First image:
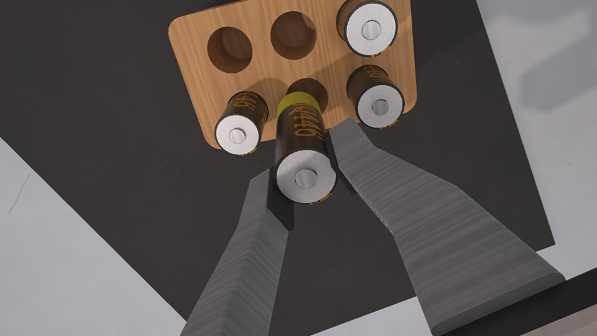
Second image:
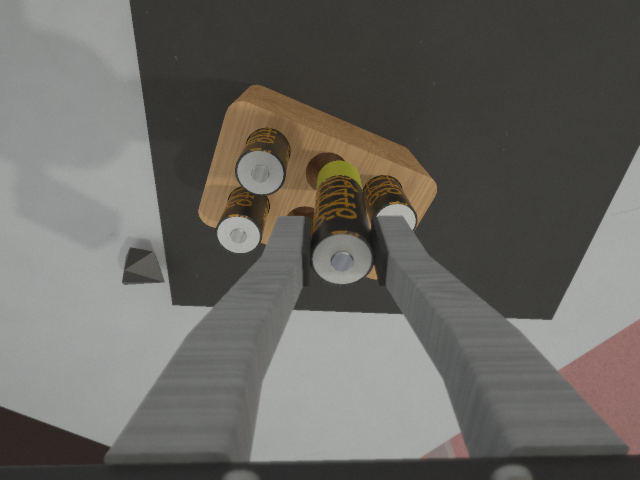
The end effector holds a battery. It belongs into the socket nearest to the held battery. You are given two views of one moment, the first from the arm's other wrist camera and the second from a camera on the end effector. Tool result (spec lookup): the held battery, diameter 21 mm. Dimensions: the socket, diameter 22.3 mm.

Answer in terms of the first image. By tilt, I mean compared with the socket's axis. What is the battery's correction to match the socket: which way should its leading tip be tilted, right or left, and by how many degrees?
Right, 3 degrees
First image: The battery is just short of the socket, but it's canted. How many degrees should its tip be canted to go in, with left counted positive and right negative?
-3°
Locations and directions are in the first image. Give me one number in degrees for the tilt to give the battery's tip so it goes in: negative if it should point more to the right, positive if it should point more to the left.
-3°
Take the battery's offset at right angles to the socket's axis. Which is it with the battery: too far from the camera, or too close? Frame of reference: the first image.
Too far from the camera, 3.1 mm.
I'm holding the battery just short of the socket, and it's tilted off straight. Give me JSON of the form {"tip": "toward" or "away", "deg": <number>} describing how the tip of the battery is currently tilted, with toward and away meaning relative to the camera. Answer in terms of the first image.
{"tip": "away", "deg": 2}
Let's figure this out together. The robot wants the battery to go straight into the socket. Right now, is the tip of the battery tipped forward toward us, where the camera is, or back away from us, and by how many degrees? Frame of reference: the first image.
Back away from us, 2 degrees.
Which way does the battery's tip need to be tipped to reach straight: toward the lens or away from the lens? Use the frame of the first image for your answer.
Toward the lens, by 2°.
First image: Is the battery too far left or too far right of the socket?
left
